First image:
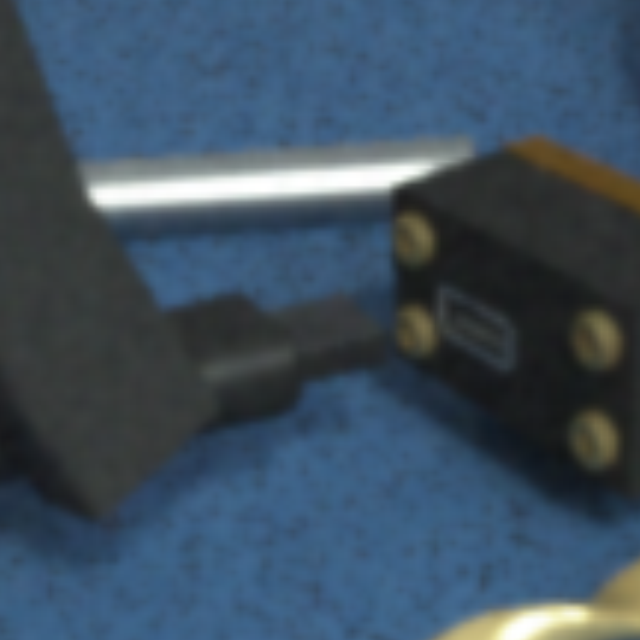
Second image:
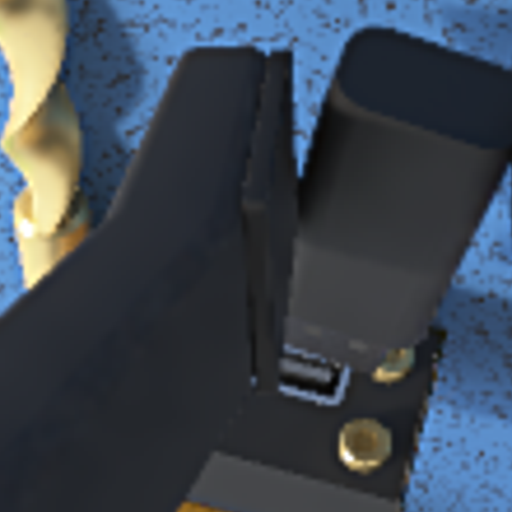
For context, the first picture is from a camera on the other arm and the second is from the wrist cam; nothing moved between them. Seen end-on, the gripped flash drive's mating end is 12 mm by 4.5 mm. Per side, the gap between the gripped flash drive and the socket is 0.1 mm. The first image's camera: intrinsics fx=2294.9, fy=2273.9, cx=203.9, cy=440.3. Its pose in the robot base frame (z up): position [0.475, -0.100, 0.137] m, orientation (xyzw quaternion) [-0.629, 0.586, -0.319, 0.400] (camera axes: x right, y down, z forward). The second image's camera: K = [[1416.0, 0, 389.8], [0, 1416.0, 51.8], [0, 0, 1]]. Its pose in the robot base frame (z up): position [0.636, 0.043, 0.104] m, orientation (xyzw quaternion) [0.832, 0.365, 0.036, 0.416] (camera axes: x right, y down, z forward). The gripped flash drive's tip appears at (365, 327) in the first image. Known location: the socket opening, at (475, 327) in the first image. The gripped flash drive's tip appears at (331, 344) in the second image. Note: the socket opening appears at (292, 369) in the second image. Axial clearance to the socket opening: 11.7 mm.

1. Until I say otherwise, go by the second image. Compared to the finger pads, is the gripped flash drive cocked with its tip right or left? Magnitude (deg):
Left, 13 degrees
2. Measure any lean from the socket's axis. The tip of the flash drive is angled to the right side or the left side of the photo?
It is angled to the left side.
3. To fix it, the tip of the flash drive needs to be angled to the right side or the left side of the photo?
It needs to be angled to the right side.
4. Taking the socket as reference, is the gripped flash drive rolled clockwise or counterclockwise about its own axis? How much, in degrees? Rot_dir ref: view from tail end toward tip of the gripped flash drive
0 degrees
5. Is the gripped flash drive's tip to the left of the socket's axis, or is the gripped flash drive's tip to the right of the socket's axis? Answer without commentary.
Right
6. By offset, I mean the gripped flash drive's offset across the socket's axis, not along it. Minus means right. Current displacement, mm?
-4 mm
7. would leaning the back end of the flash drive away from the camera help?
yes
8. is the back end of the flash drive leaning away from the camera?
no
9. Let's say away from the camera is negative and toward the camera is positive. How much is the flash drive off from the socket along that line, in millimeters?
+3 mm
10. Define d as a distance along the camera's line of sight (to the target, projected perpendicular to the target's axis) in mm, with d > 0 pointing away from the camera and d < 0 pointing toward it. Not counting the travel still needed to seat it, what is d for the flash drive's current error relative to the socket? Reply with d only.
-3
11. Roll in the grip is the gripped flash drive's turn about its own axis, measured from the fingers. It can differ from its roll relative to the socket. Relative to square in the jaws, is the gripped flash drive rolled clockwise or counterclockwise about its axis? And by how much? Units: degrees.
Clockwise, 14 degrees
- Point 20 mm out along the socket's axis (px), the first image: (328, 376)
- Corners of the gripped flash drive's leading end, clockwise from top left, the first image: (342, 291), (388, 329), (389, 365), (344, 326)
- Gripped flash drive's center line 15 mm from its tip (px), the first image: (245, 356)
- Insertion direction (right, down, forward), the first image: [0.86, -0.29, 0.41]
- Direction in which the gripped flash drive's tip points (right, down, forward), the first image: [0.93, -0.23, 0.30]
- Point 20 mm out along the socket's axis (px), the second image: (296, 284)
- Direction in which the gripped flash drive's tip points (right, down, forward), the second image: [-0.21, 0.61, 0.76]
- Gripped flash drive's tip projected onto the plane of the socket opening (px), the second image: (326, 391)
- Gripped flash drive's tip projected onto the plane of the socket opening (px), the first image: (449, 300)
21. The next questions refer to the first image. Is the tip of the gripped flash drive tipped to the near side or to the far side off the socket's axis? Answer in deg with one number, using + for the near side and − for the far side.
7
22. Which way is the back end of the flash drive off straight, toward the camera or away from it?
Away from the camera, by 7°.
